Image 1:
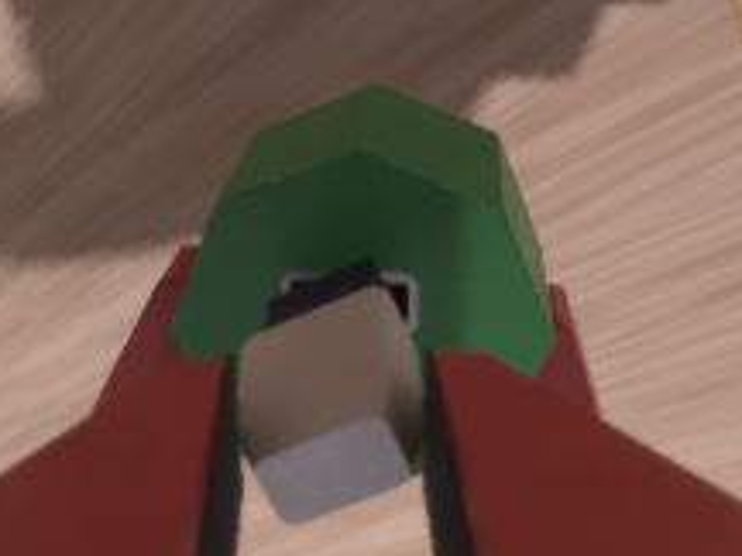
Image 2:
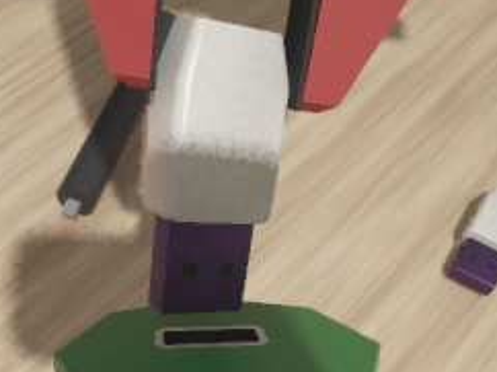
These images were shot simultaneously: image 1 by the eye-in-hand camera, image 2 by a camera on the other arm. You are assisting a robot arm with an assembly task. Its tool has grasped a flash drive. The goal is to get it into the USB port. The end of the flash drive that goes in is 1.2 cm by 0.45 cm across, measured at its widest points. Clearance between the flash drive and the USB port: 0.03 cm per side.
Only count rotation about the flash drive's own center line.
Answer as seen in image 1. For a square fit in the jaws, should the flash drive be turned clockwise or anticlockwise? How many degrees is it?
clockwise, 23°
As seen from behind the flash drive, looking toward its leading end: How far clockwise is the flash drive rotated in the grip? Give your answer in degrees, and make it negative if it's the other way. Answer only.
-23
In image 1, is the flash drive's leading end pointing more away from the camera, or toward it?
away
